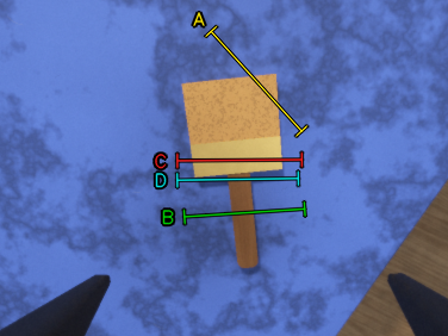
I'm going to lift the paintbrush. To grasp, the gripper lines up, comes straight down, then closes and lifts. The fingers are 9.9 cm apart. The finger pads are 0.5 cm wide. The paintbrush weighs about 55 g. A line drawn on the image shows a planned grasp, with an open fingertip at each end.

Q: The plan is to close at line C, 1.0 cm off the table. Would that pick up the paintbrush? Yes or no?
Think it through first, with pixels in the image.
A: Open fingertips: [177, 160] and [301, 159]
Way in: clear.
The fingers overlap it by 0.3 cm from their tips.
Width at the pads: 6.9 cm
Once gripped, the pads press on it about 5° from head-on.
Weight: about 55 g
Center of mass: [237, 156], 0.2 cm horizontally from the middle of where it's gripped
The pads can hold that.
Answer: Yes
